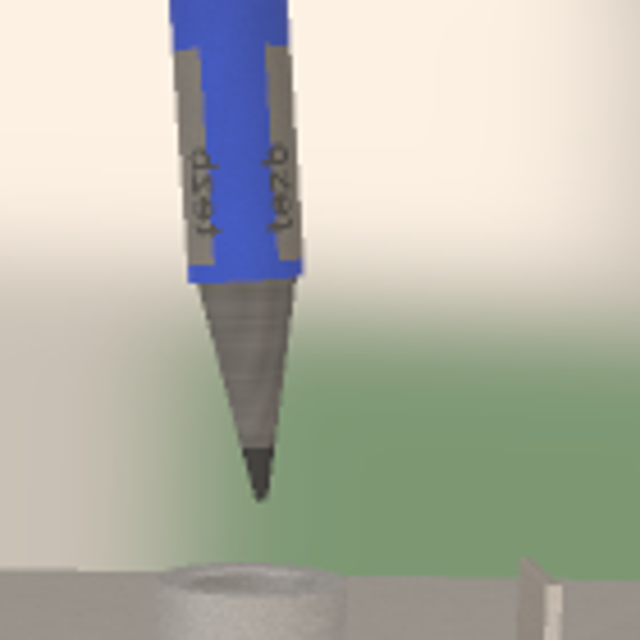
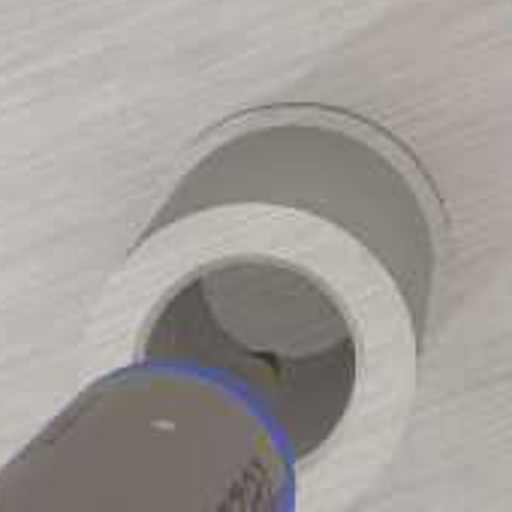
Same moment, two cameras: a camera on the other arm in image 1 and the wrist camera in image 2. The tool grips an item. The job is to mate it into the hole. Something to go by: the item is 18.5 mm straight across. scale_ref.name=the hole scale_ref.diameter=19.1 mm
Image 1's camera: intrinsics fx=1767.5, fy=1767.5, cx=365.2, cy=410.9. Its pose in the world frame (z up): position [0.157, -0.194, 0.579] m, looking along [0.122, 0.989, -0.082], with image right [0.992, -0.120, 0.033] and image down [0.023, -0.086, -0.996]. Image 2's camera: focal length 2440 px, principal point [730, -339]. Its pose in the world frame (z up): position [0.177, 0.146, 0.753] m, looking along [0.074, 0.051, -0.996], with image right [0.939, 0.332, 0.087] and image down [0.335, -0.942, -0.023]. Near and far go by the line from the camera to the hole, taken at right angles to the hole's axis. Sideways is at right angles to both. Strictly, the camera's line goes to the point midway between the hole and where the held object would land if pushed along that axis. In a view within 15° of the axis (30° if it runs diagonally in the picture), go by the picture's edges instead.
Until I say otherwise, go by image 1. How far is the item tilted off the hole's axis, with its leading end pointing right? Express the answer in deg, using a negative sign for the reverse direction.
5
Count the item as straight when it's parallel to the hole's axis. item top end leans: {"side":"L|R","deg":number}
{"side":"L","deg":5}
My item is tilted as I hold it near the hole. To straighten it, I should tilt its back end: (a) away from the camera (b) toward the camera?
a
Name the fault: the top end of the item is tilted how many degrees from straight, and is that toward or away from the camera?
2 degrees toward the camera
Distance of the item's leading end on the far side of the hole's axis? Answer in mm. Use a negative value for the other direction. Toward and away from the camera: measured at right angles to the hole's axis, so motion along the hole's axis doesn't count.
5
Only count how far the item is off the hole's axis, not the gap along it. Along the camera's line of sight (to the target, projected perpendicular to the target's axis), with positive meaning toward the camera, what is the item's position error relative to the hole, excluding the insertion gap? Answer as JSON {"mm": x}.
{"mm": -5}
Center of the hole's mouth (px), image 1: [252, 578]
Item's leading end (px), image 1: [261, 500]
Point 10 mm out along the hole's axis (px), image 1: [254, 516]
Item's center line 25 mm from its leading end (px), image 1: [251, 345]
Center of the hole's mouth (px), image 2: [248, 371]
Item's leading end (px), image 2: [267, 361]
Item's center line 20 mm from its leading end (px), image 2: [215, 427]
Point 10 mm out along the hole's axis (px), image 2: [236, 402]
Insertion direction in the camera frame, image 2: [-0.09, 0.02, 1.00]
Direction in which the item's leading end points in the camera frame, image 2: [0.01, 0.03, 1.00]
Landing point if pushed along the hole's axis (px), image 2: [281, 326]
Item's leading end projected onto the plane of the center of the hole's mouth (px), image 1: [259, 573]
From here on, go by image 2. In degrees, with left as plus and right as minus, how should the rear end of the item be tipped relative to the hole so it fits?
-5°
